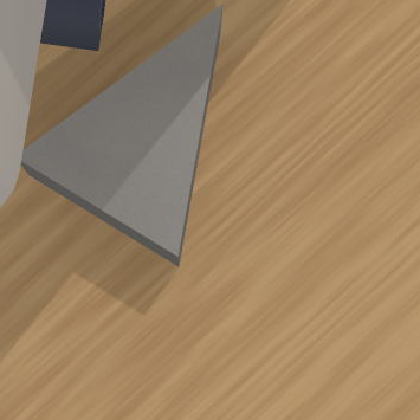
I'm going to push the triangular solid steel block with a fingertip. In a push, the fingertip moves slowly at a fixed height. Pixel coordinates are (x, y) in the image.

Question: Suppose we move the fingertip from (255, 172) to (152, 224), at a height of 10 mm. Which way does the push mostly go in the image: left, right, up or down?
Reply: left

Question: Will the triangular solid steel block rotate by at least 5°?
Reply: Yes.
